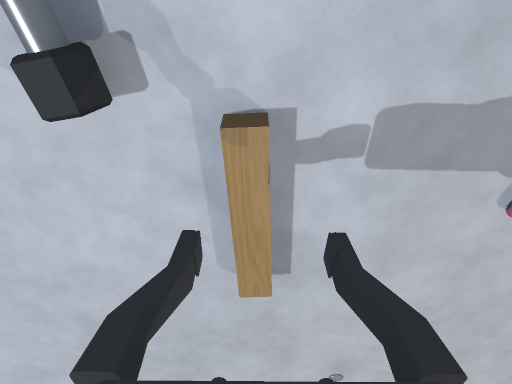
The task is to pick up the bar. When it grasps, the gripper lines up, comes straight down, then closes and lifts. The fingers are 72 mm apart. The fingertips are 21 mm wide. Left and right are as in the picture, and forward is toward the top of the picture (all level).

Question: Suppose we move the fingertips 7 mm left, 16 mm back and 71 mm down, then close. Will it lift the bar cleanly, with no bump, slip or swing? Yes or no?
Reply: Yes
